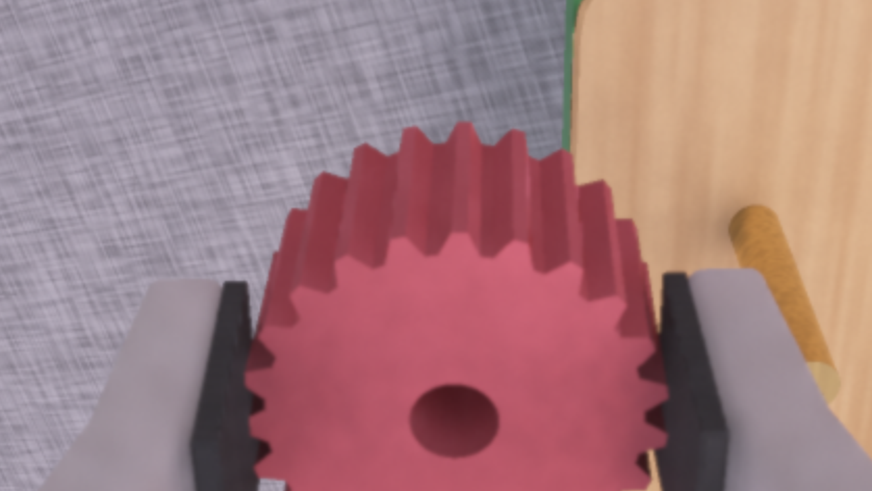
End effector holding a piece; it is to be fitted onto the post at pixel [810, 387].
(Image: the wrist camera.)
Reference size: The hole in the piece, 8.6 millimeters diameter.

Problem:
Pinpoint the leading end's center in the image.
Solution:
(459, 296)
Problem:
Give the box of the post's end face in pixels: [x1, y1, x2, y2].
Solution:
[780, 362, 840, 411]
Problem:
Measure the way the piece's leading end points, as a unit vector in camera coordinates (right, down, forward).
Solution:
[0.03, -0.55, 0.84]
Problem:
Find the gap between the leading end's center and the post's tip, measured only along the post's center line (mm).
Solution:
7.8 mm
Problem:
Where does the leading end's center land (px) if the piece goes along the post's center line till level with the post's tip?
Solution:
(458, 260)
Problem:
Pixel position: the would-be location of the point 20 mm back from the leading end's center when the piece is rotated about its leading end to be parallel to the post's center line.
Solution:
(462, 400)
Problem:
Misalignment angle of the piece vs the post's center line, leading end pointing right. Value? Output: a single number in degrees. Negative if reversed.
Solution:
2
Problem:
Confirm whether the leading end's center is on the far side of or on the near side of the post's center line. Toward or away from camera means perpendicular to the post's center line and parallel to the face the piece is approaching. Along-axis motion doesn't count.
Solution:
Near side
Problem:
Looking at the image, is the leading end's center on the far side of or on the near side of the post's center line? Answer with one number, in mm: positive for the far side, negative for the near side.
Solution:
-26.0
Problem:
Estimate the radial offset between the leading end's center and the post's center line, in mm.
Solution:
44.3 mm
